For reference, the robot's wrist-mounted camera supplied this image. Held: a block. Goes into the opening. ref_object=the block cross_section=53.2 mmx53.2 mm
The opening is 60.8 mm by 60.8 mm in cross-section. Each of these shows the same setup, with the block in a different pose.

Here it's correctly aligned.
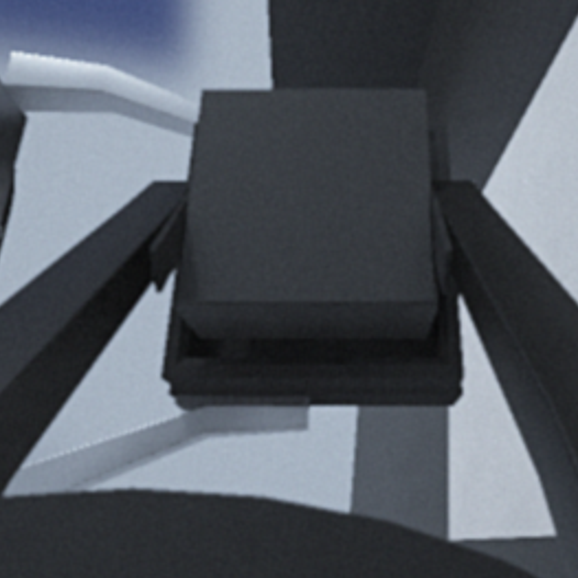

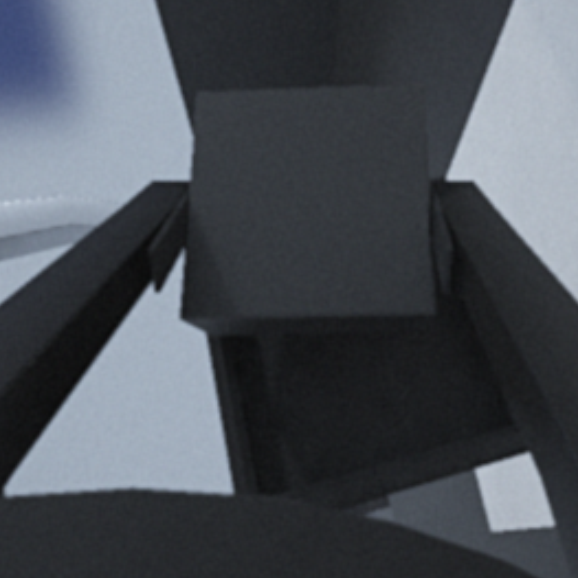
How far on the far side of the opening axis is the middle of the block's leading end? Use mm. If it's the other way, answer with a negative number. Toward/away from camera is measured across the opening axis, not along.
26.7
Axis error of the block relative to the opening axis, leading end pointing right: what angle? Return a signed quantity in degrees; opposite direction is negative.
3
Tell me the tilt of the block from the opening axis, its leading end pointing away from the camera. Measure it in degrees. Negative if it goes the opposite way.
6
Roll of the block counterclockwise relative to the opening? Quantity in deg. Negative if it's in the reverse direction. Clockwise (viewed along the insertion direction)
-15
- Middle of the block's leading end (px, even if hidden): (320, 229)
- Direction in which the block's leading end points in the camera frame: [0.05, 0.33, 0.94]

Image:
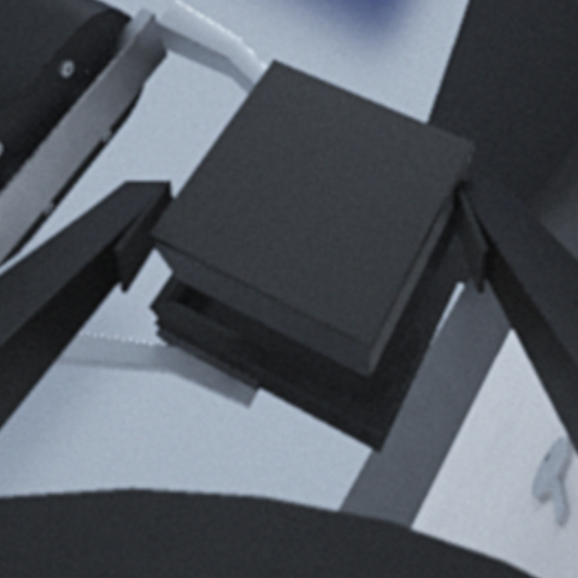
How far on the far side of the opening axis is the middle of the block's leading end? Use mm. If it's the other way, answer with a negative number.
-2.7
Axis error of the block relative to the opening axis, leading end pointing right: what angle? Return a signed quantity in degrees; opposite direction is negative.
0
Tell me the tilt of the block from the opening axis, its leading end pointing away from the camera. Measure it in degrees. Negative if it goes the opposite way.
0
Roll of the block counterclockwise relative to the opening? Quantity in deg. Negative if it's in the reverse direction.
0
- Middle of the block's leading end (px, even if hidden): (322, 235)
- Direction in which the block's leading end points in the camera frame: [0.00, 0.45, 0.89]

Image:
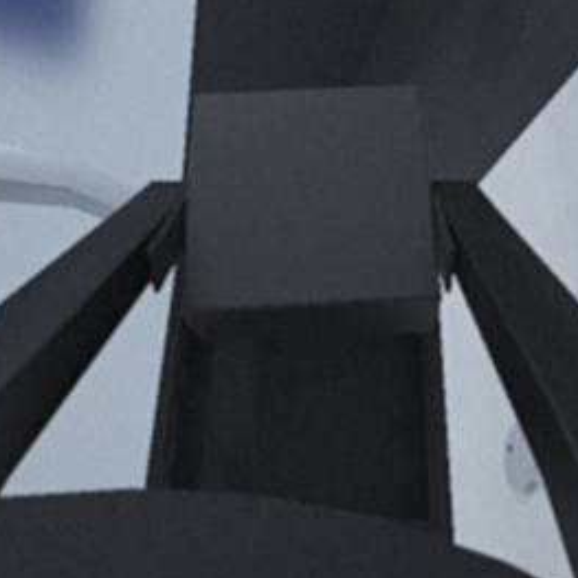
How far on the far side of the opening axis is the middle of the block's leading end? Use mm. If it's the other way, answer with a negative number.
32.5
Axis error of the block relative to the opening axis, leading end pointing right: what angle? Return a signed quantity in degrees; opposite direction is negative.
10
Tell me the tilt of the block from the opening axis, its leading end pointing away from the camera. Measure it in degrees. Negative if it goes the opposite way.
5
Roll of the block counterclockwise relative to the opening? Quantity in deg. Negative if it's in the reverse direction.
3
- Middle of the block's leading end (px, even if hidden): (315, 235)
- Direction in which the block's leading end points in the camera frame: [0.00, 0.44, 0.90]

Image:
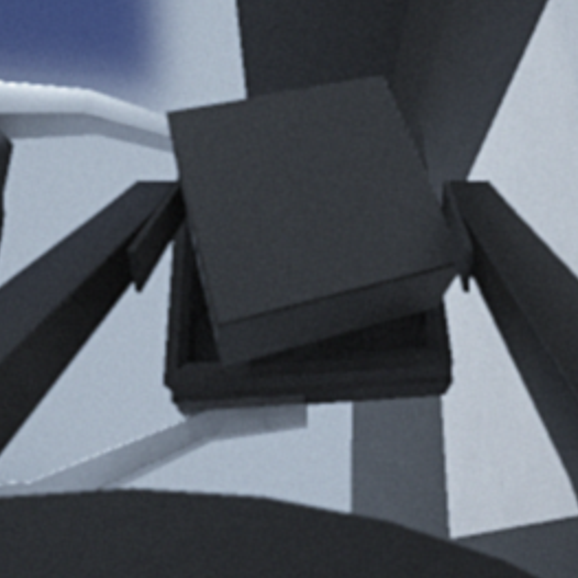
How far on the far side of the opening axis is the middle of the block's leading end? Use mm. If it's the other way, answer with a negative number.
-3.3
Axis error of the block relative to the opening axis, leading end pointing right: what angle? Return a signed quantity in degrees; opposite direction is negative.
-8
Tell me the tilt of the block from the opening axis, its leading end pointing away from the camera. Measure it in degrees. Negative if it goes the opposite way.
-1
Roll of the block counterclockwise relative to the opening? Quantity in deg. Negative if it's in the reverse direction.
14
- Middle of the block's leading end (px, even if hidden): (303, 238)
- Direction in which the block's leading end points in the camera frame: [-0.13, 0.50, 0.85]

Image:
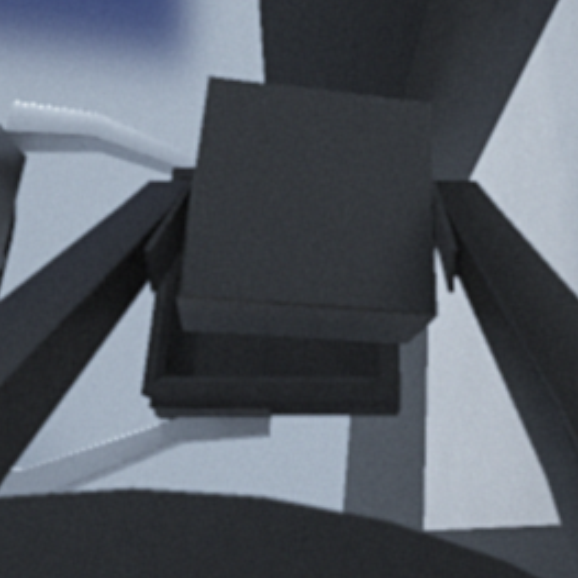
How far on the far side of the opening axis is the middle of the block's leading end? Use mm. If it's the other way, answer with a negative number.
-3.8
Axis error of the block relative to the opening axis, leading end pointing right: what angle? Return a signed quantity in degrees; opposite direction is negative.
-10
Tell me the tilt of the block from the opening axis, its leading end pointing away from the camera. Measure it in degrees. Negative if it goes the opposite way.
3
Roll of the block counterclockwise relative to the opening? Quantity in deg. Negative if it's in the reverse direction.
-1
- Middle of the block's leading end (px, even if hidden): (304, 234)
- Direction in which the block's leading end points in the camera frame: [-0.19, 0.42, 0.89]

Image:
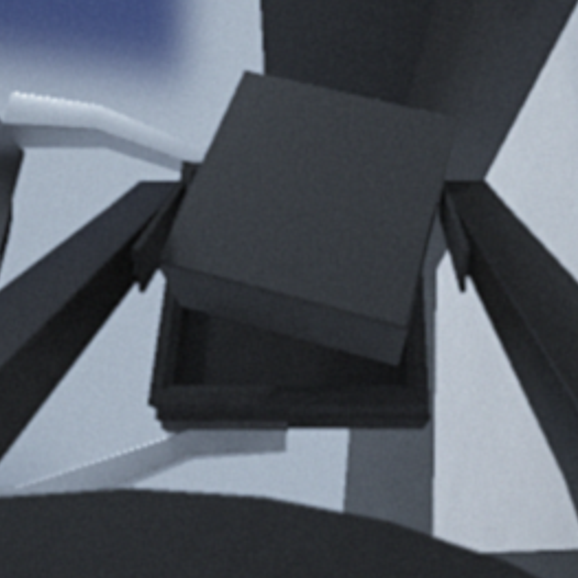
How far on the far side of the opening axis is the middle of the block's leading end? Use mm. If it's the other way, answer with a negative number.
1.2
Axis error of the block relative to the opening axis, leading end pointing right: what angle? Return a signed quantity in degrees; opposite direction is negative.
-1
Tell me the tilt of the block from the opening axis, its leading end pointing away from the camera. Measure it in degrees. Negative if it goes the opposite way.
-2
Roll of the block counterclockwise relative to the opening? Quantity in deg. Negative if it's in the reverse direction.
-15
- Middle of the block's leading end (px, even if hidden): (320, 237)
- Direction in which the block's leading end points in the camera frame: [-0.02, 0.49, 0.87]

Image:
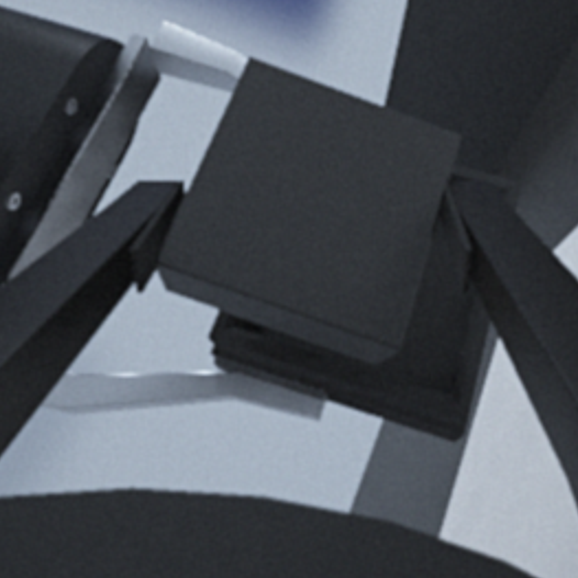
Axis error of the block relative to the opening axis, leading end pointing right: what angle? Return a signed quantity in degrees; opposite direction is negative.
-10
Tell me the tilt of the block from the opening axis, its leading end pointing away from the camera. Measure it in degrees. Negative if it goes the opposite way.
6
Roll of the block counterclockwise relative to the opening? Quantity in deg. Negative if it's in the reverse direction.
0
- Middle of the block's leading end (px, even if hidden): (307, 230)
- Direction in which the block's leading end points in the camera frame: [-0.17, 0.34, 0.92]
